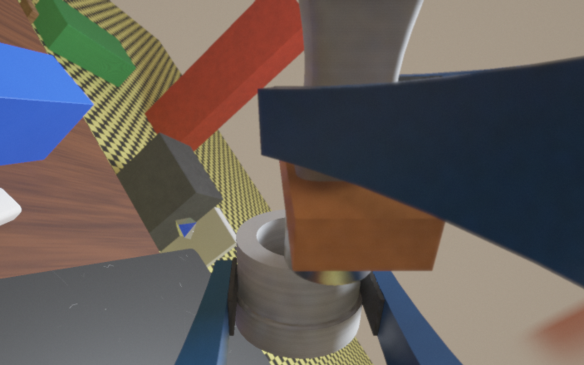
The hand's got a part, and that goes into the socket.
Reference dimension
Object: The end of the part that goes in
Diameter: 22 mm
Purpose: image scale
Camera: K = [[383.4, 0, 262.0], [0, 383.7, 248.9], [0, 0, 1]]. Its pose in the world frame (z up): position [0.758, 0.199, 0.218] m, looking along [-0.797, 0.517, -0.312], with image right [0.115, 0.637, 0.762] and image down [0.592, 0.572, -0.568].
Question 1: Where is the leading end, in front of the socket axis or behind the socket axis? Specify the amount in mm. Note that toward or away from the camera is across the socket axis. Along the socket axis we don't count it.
14.6 mm in front
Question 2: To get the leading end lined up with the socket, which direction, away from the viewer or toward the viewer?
away
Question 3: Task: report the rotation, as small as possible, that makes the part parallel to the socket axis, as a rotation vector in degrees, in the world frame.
[0, 0, 0]
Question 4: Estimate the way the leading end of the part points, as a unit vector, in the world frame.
[0.11, 0.75, -0.65]
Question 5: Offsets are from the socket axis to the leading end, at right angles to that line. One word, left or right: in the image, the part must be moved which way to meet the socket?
left
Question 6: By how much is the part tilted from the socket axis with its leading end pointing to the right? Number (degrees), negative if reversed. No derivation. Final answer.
0
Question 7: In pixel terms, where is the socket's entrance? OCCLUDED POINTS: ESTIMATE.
[300, 235]
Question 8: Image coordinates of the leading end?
[328, 260]
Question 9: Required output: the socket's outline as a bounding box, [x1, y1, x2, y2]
[256, 216, 344, 258]
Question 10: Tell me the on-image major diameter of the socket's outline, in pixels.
88
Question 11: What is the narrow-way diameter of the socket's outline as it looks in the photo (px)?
41
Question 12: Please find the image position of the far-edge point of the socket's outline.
[303, 216]
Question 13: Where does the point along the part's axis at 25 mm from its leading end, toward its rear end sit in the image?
[338, 162]
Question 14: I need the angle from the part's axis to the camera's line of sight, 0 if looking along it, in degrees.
59
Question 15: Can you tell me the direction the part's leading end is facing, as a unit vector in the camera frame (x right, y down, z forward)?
[0.00, 0.86, 0.50]
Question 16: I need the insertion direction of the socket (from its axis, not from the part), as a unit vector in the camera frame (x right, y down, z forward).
[0.00, 0.86, 0.50]
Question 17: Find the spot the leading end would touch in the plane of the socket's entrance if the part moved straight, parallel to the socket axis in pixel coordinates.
[327, 264]
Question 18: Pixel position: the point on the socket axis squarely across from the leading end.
[300, 231]
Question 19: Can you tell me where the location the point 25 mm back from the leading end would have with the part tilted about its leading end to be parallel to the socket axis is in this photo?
[338, 162]
